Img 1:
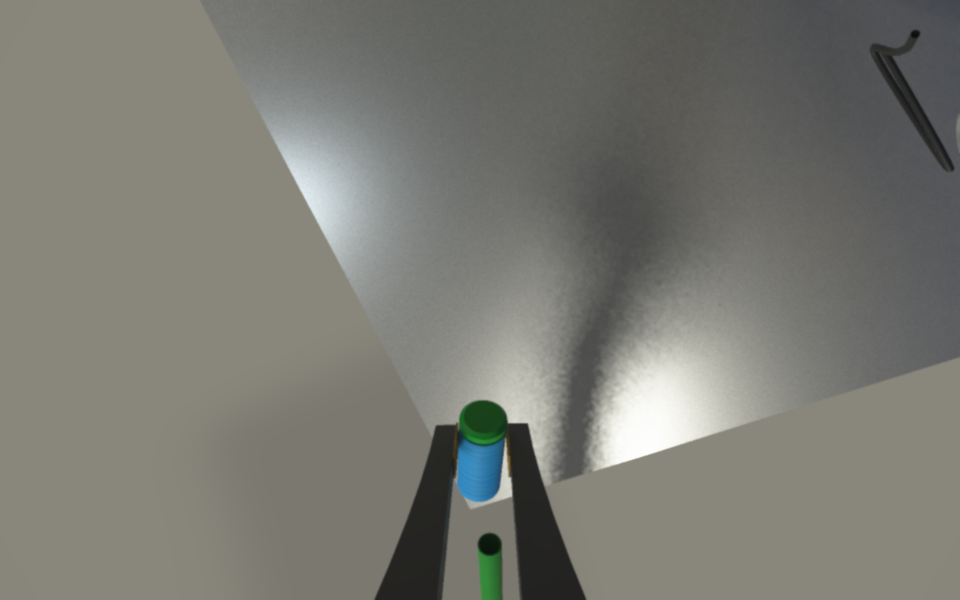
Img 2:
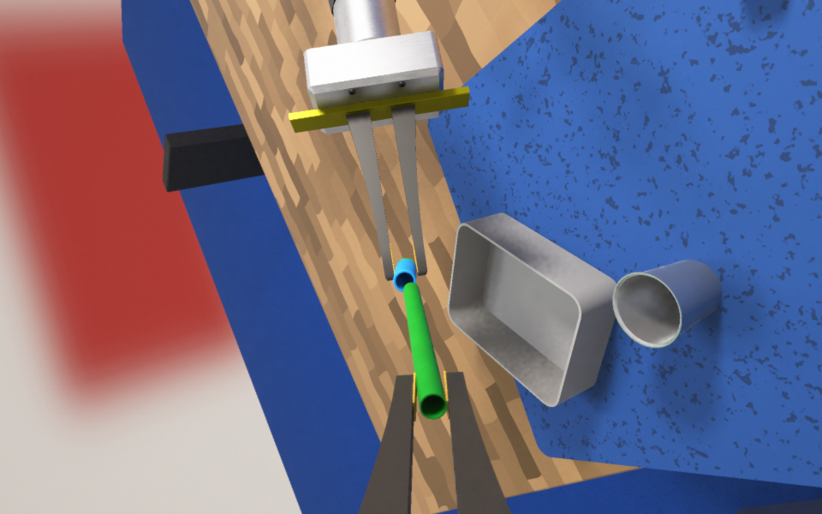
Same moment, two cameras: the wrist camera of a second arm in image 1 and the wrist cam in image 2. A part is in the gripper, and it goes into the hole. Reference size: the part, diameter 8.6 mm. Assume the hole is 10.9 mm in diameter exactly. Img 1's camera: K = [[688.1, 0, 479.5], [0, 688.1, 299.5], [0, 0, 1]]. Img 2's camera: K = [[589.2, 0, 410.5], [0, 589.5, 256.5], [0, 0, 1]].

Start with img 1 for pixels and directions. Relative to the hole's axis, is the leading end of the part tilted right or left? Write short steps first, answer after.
Leading end at (489, 544)
30 mm back along its center line: (491, 580)
If it were straight, that would be at (485, 580)
The difference has a component of 5.4 px right
At about 2.63 px/mm, that's 5.4 / 2.63 = 2.1 mm
Its tail end leans asin(2.1 / 30) = 4° that way, so its leading end points left
=> left

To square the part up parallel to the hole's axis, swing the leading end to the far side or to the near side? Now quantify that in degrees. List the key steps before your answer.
Leading end at (489, 544)
30 mm back along its center line: (491, 580)
If it were straight, that would be at (485, 580)
The difference has a component of 1.2 px to the far side
At about 2.6 px/mm, that's 1.2 / 2.6 = 0.5 mm
Its tail end leans asin(0.5 / 30) = 1° that way, so its leading end points to the near side
=> far side, 1°

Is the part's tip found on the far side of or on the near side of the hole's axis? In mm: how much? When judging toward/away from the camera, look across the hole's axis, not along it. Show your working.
Img 1: leading end at (489, 544), hole at (478, 483)
Img 2: leading end at (411, 290), hole at (404, 281)
Let g be the gap along the axis, d the offset away from img 1's camera, and s the offset to the right in img 1
s ≈ 5.5 mm
In img 1 it looks 20.3 mm out along the axis: 0.51 g - 0.86 d + 0.02 s = 20.3
In img 2 it looks 4.3 mm out along the axis: 0.25 g + 0.9 d - 0.35 s = 4.3
Solving: g = 34.9 mm, d = -2.8 mm
=> near side, 2.8 mm
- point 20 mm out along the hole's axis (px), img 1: (476, 514)
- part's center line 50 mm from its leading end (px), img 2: (416, 318)
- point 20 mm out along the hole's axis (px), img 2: (403, 290)
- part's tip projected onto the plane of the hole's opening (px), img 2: (412, 274)
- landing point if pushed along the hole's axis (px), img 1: (495, 492)

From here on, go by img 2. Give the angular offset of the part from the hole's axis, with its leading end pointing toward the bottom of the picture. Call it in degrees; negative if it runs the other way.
0

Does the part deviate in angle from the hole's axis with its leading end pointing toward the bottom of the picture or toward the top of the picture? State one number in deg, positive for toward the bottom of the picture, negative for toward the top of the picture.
0
